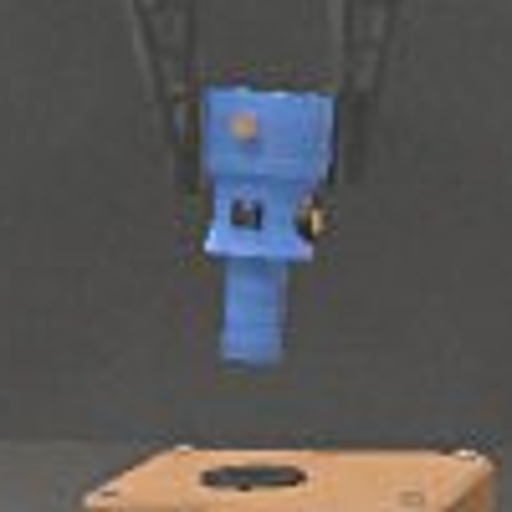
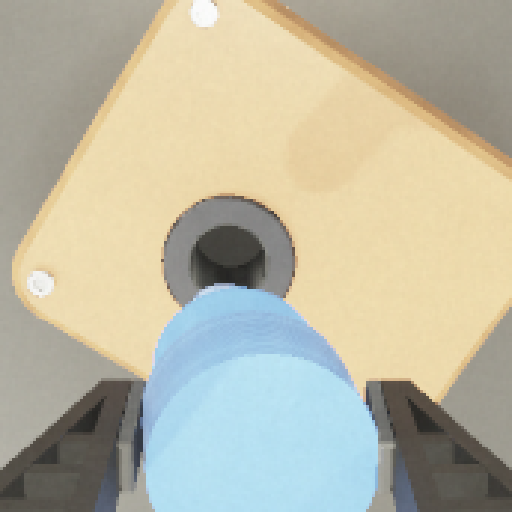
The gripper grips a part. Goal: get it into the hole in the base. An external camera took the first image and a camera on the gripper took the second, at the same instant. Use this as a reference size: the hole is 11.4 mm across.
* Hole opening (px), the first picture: (252, 473)
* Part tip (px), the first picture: (251, 357)
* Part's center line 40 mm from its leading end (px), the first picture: (266, 141)
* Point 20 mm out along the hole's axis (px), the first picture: (249, 366)
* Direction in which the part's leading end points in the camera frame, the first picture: [-0.07, 0.99, 0.08]
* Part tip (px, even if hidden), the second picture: (223, 321)
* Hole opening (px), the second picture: (228, 264)
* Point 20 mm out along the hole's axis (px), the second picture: (225, 303)
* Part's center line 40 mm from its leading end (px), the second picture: (254, 432)
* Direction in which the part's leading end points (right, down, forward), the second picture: [-0.10, -0.35, 0.93]
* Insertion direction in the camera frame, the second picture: [0.00, -0.36, 0.93]
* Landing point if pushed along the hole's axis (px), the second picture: (226, 276)
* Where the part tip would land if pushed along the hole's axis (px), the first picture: (254, 474)
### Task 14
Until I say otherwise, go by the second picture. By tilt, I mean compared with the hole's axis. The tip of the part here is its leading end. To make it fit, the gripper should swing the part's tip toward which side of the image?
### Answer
Right
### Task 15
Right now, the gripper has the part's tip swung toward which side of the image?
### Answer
Left
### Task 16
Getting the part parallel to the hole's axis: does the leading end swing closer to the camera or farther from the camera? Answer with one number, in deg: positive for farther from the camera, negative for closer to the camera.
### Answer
-1
